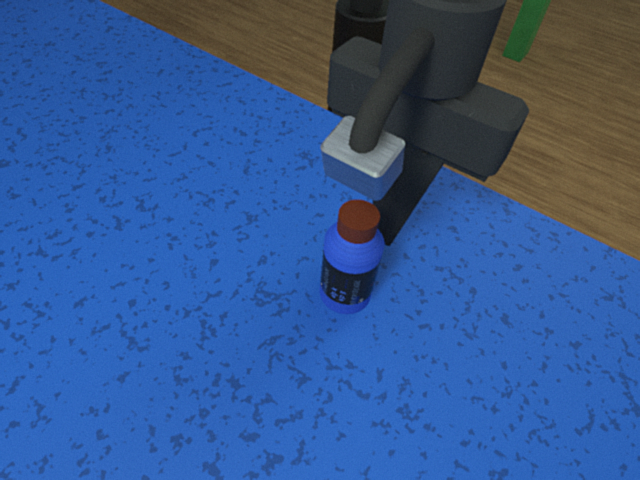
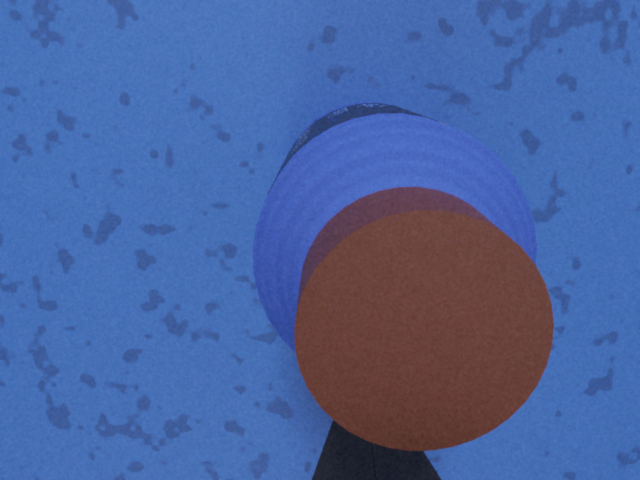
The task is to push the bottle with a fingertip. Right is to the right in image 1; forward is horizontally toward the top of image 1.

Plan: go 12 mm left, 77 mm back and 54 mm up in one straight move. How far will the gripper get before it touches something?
About 50 mm
